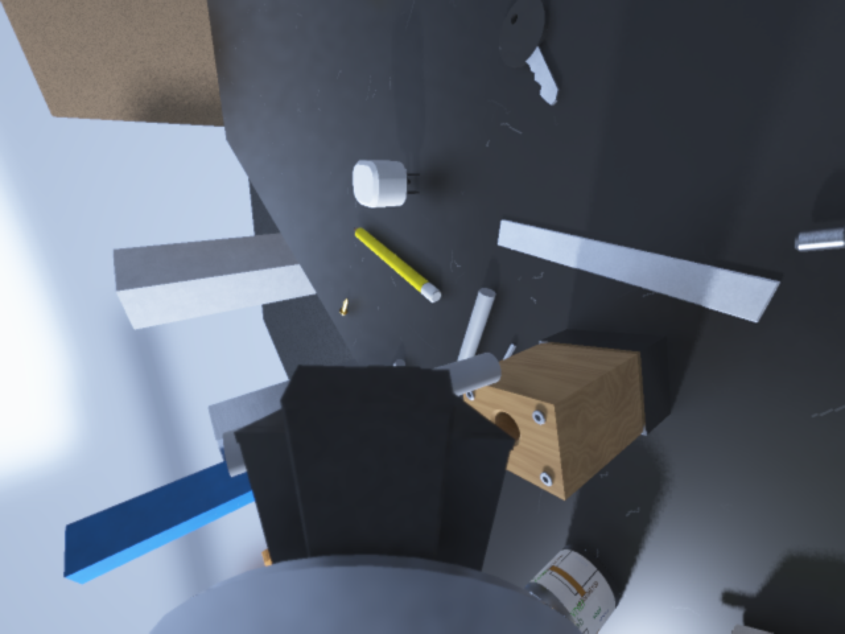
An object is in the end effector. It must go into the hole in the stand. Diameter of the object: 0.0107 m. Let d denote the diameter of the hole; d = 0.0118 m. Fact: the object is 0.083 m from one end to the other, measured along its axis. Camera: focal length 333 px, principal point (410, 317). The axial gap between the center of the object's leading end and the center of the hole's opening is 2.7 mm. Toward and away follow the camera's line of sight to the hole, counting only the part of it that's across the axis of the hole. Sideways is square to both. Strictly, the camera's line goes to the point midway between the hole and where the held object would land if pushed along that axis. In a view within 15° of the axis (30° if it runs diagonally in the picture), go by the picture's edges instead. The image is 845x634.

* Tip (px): (490, 367)
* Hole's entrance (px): (504, 428)
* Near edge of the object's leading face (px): (498, 361)
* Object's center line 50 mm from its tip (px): (355, 411)
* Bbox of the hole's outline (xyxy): [492, 412, 517, 443]
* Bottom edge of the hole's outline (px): (513, 443)
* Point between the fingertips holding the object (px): (393, 388)
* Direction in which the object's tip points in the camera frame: [0.88, -0.19, 0.43]
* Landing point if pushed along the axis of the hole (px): (495, 365)
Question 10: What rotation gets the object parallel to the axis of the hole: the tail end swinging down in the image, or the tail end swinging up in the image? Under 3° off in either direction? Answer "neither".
Down
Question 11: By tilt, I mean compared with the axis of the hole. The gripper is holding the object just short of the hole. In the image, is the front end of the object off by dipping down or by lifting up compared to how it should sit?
down
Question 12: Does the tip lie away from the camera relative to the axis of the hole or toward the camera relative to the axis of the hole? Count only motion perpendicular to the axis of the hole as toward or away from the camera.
Toward
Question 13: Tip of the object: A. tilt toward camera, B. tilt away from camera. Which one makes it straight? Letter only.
B
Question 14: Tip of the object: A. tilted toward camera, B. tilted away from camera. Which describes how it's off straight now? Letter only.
A
